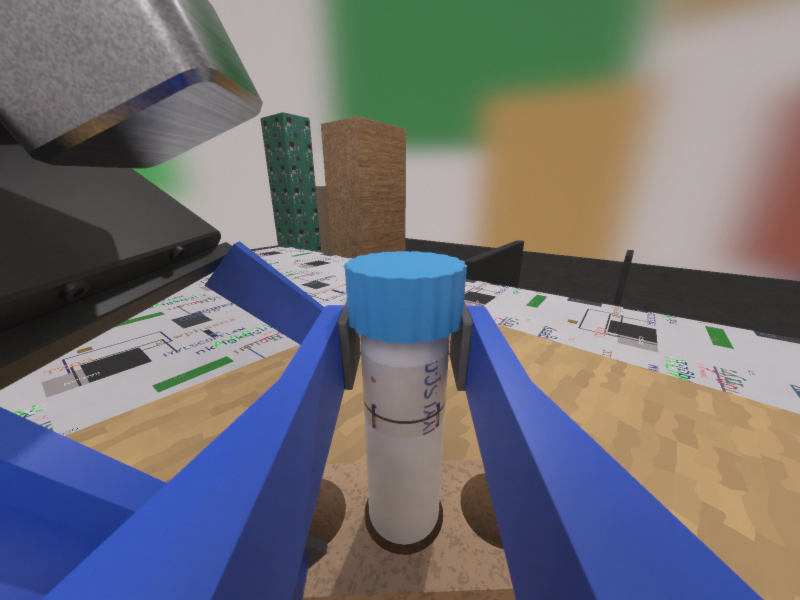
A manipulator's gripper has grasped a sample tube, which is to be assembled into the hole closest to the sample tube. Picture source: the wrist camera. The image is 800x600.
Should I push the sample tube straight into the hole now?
Yes. It's lined up and straight, so slide it straight in.

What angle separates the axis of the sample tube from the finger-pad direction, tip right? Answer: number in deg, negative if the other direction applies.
0
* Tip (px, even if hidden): [403, 508]
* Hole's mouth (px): [403, 510]
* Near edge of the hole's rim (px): [403, 554]
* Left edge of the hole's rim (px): [364, 509]
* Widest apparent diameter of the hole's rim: 79 px
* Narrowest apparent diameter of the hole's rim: 78 px
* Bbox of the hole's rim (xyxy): [364, 475, 443, 554]
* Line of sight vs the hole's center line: 35°
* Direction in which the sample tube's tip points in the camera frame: [0.00, 0.94, 0.34]

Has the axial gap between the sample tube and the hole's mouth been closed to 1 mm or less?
Yes
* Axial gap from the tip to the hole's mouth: 0 mm
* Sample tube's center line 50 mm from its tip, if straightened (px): [404, 375]
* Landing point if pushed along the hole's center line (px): [403, 508]
